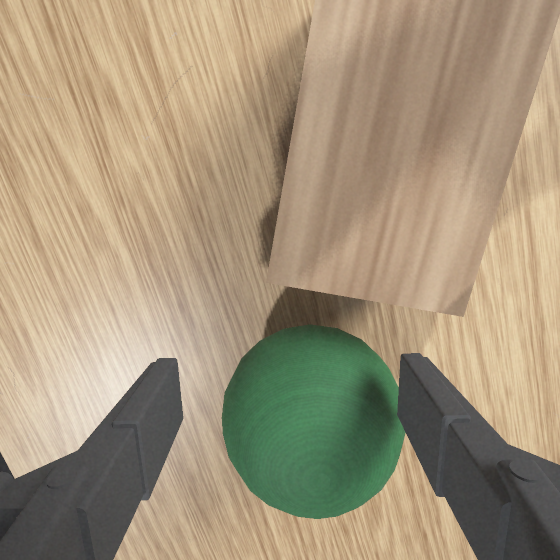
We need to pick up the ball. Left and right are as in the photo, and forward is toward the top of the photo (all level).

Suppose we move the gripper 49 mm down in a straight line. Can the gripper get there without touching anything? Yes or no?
No
